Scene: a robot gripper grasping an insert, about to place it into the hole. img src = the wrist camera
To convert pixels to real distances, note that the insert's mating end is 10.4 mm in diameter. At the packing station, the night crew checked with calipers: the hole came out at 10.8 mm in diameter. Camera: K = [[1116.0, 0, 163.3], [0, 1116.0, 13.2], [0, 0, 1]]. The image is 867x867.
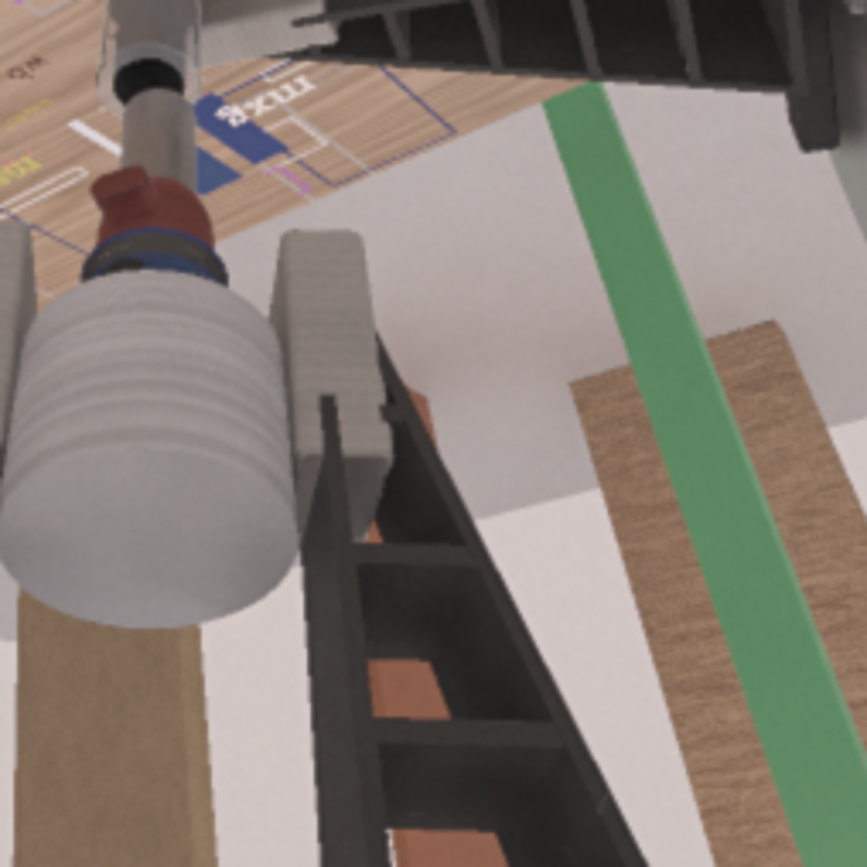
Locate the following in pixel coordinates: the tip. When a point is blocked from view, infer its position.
[159, 116]
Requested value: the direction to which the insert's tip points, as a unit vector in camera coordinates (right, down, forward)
[0.02, -0.53, 0.85]
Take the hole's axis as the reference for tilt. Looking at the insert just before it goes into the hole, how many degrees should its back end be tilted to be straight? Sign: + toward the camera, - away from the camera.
-3°
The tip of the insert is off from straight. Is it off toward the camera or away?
away
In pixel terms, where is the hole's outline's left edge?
[112, 85]
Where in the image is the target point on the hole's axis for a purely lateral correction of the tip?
[147, 114]
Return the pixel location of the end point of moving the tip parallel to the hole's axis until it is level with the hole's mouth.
[160, 89]
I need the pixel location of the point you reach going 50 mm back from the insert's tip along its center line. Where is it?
[150, 407]
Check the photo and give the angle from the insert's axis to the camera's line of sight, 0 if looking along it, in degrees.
37°
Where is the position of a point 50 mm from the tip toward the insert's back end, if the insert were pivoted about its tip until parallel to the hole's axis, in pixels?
[149, 422]
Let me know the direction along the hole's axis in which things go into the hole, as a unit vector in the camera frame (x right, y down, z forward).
[0.02, -0.58, 0.82]
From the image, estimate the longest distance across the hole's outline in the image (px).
73 px
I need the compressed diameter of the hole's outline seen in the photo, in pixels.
56 px
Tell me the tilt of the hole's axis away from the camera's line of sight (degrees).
39°
